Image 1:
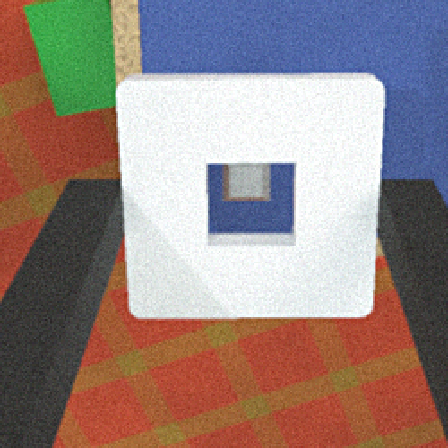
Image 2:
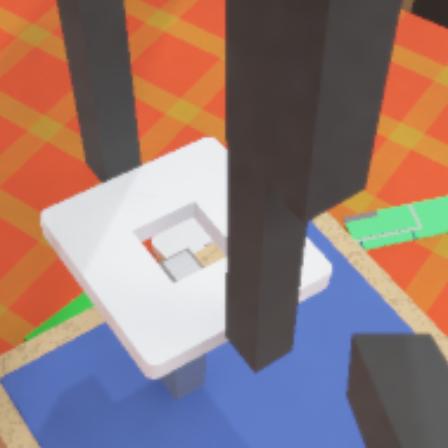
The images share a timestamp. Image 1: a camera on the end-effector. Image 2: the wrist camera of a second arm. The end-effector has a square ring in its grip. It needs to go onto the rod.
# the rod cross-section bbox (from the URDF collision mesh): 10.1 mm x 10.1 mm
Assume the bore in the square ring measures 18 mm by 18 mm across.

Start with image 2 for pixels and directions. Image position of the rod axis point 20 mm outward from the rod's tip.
[182, 214]
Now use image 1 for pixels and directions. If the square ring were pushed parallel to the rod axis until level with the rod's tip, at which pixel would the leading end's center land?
[250, 184]
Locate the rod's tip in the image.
[246, 182]
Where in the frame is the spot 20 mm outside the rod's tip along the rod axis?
[246, 224]
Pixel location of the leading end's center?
[250, 194]
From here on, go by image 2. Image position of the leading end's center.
[182, 256]
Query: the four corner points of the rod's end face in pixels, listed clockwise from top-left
[162, 262], [186, 250], [202, 269], [178, 282]
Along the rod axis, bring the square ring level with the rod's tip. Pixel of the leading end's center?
[182, 269]
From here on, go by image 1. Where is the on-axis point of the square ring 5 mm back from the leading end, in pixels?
[250, 203]
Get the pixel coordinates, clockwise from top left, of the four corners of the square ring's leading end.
[121, 74], [379, 73], [366, 301], [134, 303]
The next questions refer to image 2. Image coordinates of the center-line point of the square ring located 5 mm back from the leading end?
[184, 243]
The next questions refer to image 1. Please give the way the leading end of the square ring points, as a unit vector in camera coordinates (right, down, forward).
[-0.01, -0.29, 0.96]
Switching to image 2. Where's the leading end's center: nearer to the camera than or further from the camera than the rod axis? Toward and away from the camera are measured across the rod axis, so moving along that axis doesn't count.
nearer
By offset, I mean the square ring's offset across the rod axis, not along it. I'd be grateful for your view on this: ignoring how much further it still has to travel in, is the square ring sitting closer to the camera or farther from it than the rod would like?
closer
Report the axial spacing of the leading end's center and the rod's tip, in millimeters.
5.2 mm
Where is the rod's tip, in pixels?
[182, 266]
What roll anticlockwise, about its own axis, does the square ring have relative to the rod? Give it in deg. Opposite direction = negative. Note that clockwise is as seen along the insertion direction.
0
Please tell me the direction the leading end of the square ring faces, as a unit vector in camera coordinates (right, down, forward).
[-0.03, 0.59, 0.81]
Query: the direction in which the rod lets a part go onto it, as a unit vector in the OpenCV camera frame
[0.02, 0.57, 0.82]
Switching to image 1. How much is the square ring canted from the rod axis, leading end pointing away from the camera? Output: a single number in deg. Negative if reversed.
3
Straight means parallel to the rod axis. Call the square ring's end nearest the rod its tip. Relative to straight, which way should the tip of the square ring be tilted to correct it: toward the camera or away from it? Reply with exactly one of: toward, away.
toward
